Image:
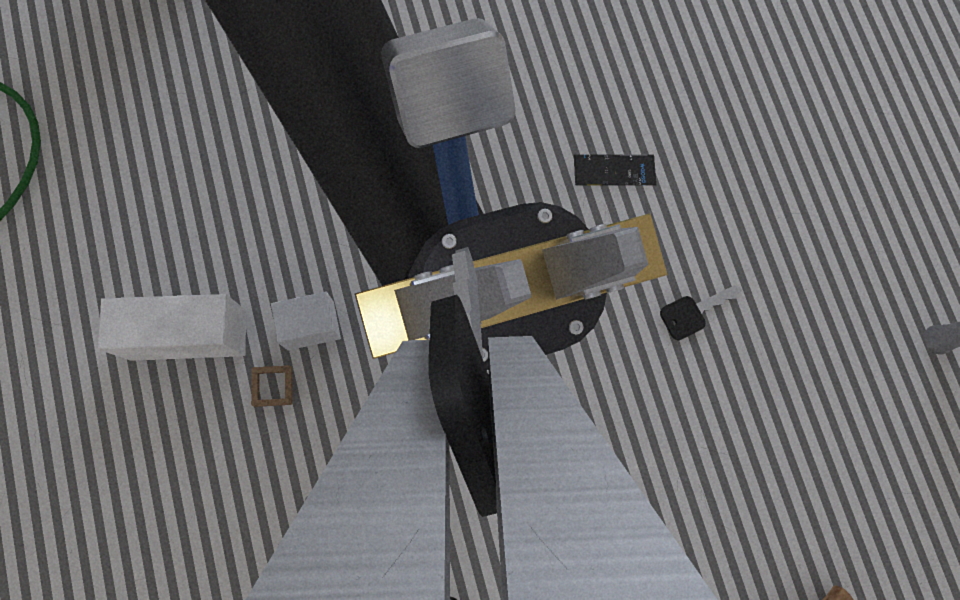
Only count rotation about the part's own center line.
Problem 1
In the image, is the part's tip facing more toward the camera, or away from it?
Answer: Away
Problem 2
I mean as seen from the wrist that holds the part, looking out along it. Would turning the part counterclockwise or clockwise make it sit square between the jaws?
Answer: Clockwise
